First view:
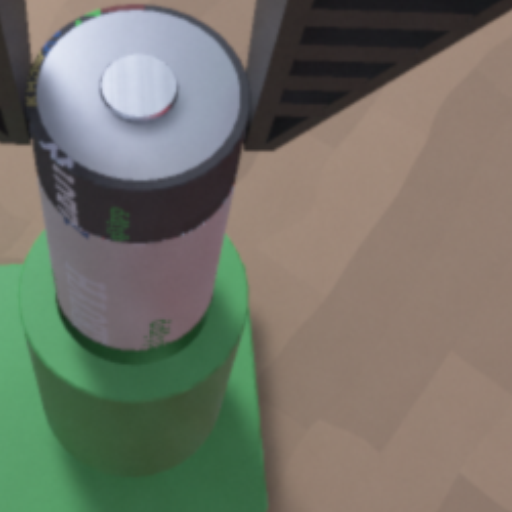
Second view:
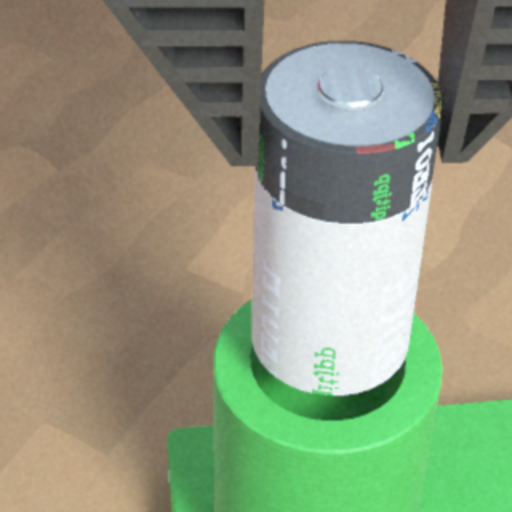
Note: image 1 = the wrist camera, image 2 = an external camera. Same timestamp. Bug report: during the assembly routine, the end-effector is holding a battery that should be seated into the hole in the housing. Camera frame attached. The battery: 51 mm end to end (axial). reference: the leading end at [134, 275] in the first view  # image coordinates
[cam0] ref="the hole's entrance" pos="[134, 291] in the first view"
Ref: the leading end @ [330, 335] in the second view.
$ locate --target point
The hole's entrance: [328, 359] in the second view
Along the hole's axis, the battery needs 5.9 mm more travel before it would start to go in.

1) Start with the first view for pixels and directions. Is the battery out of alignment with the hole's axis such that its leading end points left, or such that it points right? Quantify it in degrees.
0°
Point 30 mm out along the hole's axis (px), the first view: [136, 202]
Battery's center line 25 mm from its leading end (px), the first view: [136, 199]
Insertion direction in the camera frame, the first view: [-0.04, 0.40, 0.92]
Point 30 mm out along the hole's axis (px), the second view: [339, 228]
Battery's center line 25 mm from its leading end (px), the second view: [339, 224]
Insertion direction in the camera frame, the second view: [-0.06, 0.73, 0.68]
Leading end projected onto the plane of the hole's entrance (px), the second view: [328, 359]
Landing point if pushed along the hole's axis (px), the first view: [134, 290]
